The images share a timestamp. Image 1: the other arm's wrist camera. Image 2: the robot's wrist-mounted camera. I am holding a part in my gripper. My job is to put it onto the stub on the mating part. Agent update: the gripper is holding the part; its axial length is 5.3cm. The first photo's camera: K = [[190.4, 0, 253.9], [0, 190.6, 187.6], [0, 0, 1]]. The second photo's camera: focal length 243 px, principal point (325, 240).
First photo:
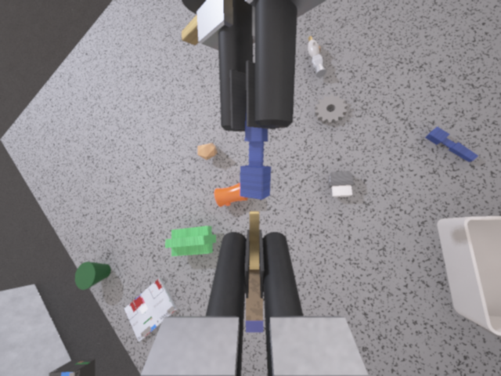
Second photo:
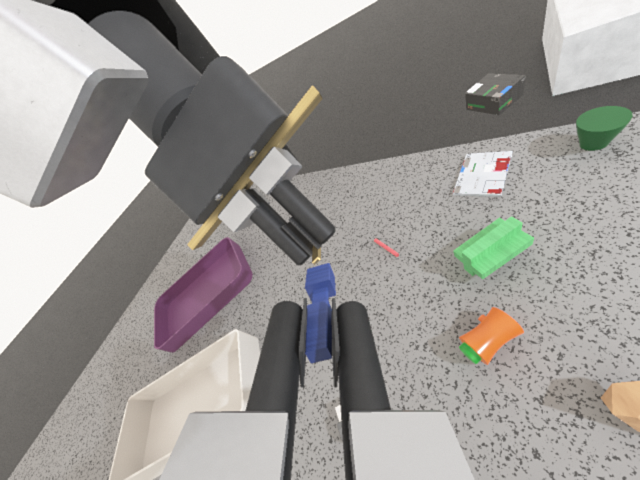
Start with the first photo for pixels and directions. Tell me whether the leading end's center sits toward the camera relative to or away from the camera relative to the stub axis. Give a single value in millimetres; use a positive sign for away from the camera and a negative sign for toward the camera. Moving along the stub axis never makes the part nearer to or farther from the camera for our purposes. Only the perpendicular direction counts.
4
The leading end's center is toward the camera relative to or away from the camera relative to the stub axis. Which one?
away
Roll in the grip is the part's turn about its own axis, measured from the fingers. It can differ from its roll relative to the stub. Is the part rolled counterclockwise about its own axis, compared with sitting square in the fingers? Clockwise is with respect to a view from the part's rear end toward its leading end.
yes
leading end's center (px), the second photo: (320, 273)
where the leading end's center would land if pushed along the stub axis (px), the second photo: (320, 266)
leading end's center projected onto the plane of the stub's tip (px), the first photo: (255, 209)
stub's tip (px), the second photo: (316, 261)
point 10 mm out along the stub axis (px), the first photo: (254, 192)
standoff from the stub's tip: 7 mm
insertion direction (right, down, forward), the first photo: [0.00, 0.98, 0.20]
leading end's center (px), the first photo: (255, 196)
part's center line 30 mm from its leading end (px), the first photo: (256, 138)
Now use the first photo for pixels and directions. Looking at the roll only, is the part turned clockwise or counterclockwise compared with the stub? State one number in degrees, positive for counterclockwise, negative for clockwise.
-28
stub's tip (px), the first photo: (254, 211)
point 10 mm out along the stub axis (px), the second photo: (315, 271)
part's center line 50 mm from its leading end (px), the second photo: (318, 348)
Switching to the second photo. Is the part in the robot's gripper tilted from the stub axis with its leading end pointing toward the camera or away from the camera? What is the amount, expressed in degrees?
toward, 1 degree
